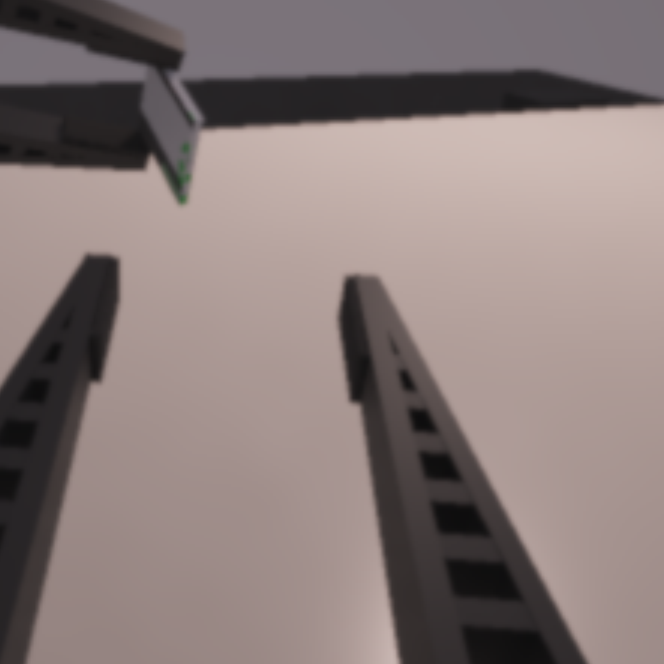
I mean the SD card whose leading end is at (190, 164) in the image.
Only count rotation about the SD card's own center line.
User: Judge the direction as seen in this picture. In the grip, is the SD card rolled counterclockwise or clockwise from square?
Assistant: counterclockwise
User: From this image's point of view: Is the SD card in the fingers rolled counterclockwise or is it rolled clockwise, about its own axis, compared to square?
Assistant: counterclockwise
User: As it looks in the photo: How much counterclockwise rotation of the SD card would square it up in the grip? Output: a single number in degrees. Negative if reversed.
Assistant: -8
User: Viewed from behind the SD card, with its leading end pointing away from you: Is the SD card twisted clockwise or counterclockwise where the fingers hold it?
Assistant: clockwise
